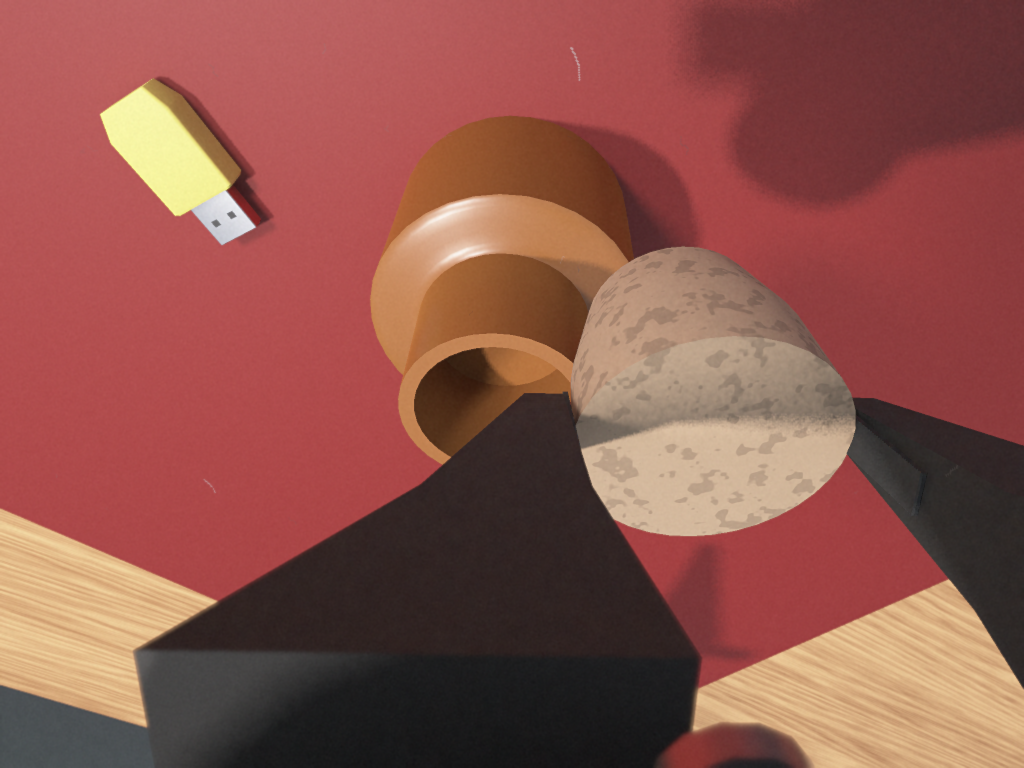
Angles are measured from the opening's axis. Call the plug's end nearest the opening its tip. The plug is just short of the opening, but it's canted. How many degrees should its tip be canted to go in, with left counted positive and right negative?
-3°

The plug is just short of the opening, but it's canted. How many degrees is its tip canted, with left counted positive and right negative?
+3°

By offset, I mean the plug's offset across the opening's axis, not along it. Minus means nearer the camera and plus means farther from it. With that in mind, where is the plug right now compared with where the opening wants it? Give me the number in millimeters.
-29 mm

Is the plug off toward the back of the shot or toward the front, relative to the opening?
Toward the front

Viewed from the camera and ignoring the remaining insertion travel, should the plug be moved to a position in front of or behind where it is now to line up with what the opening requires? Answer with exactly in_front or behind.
behind

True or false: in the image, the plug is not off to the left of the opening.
True

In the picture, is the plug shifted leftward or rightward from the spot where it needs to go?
It's shifted rightward.

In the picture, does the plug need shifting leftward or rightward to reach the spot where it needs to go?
It needs shifting leftward.
